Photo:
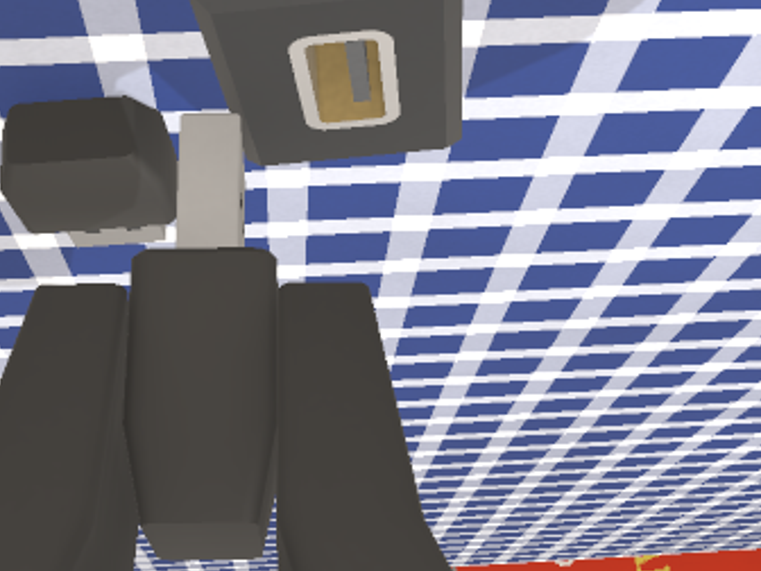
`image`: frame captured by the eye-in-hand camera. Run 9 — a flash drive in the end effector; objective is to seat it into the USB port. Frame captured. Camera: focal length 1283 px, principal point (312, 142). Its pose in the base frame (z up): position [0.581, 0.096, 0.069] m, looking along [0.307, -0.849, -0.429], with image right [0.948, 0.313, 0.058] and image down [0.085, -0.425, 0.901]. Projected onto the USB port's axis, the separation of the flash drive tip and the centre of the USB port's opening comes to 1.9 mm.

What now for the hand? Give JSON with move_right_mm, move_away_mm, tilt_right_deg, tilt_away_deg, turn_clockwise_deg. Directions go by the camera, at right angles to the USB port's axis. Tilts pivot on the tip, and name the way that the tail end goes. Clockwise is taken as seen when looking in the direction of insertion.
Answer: {"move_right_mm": 10.4, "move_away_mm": -6.0, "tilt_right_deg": 3, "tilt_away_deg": 2, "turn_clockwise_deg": -7}
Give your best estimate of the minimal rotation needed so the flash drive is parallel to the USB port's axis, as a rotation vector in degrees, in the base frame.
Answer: [1, 3, 0]
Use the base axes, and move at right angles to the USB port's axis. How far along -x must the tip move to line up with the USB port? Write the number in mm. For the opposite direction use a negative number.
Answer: -8
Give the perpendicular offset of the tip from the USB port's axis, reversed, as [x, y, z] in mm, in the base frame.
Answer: [8.0, 8.9, 0.0]
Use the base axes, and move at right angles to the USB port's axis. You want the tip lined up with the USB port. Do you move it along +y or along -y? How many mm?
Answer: 9 mm +y
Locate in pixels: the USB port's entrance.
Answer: (347, 83)
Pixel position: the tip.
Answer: (214, 148)
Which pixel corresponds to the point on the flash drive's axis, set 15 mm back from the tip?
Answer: (210, 331)
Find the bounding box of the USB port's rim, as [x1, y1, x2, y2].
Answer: [303, 37, 386, 123]
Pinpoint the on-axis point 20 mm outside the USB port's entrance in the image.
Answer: (367, 341)
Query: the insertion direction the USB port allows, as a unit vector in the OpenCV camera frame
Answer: [-0.06, -0.90, 0.43]
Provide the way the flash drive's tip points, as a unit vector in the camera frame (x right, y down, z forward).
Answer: [-0.01, -0.89, 0.45]
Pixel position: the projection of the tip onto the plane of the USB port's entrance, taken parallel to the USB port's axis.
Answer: (213, 125)
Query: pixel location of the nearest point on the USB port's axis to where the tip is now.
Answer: (348, 106)
